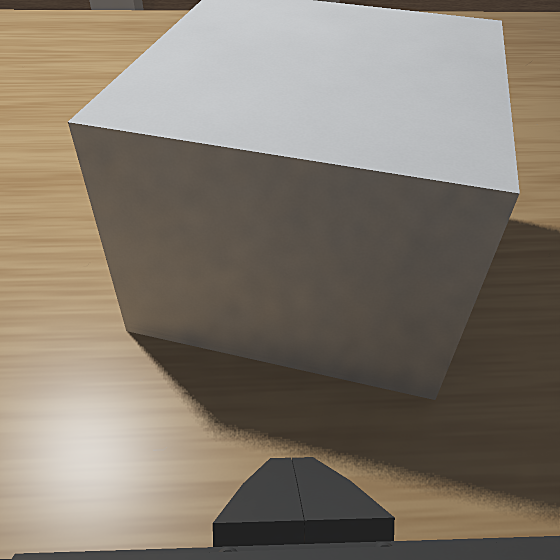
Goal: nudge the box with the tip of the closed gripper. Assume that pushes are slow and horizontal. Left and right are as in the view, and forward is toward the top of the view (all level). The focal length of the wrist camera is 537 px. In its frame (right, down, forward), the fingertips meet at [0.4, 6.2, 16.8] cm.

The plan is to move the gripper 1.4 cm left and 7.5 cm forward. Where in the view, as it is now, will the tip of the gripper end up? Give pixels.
[256, 301]

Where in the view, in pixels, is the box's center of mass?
[314, 175]

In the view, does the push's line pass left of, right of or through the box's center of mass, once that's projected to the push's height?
Left of it

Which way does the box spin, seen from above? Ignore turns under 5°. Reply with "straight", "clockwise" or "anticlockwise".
clockwise

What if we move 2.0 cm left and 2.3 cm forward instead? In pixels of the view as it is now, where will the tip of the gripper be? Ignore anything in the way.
[231, 414]

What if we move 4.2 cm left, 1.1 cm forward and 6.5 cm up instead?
[124, 313]
